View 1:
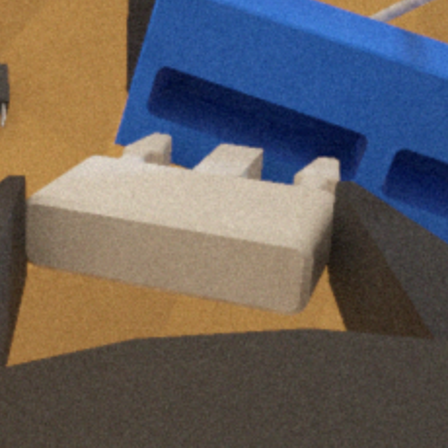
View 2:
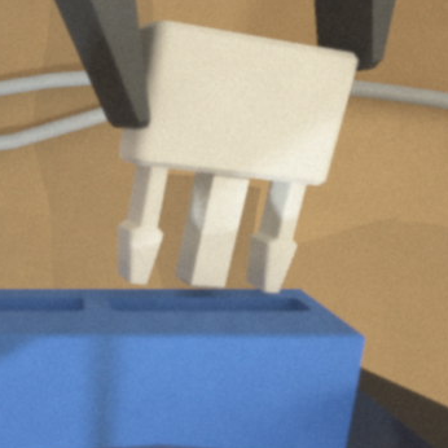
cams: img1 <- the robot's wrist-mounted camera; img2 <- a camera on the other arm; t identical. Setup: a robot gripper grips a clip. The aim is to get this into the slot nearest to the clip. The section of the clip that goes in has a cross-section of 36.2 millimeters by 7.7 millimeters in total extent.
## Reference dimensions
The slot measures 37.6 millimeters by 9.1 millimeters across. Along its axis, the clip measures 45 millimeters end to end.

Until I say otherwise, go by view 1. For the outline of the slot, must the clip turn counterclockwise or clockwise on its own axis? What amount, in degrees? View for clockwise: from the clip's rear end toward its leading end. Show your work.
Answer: Across its leading end, its midline runs from [150, 154] to [336, 182]
Matched to the slot, that would run from [154, 133] to [331, 203]
So it's rolled about 14° counterclockwise
Final answer: 14° clockwise
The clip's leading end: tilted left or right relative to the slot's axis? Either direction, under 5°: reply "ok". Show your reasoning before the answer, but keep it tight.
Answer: Leading end at [241, 167]
30 mm back along its center line: [190, 221]
If it were straight, that would be at [215, 230]
The difference has a component of 26.1 px left
At about 6.95 px/mm, that's 26.1 / 6.95 = 3.8 mm
Its rear end leans asin(3.8 / 30) = 7° that way, so its leading end points right
Final answer: right
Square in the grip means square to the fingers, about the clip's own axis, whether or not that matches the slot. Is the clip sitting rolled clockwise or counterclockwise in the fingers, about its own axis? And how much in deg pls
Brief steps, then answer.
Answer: Across its leading end, its midline runs from [150, 154] to [336, 182]
Square in the fingers, that would run from [150, 157] to [336, 178]
So it's rolled about 2° clockwise
Final answer: 2° clockwise
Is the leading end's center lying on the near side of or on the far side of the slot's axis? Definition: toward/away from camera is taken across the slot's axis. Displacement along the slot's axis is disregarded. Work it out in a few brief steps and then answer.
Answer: View 1: leading end at [241, 167], slot at [255, 124]
View 2: leading end at [198, 282], slot at [207, 304]
Let g be the gap along the axis, d the offset away from view 1's camera, and s the offset to the right in view 1
s ≈ 0.7 mm
In view 1 it looks 7.7 mm out along the axis: 0.28 g + 0.96 d - 0.01 s = 7.7
In view 2 it looks 4.1 mm out along the axis: 0.96 g + 0.27 d - 0.05 s = 4.1
Solving: g = 2.2 mm, d = 7.4 mm
Final answer: far side
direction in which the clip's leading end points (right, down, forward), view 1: [0.34, -0.30, 0.89]
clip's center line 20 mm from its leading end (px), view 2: [220, 181]
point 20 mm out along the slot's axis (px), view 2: [217, 198]
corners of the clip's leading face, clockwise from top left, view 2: [116, 272], [259, 282], [279, 292], [130, 283]
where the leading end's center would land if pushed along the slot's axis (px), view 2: [197, 293]
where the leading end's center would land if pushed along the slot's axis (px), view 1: [242, 163]
